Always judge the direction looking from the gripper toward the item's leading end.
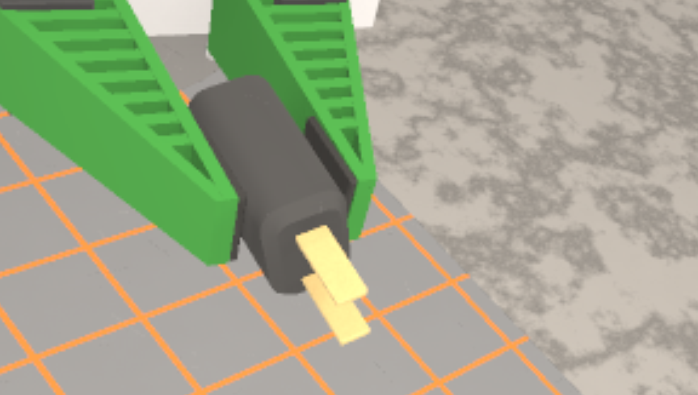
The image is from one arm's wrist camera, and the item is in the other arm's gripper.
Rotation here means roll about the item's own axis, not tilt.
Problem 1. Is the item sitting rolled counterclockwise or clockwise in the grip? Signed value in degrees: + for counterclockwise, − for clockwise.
-16
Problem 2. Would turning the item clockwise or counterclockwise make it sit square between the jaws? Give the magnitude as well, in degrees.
counterclockwise, 16°
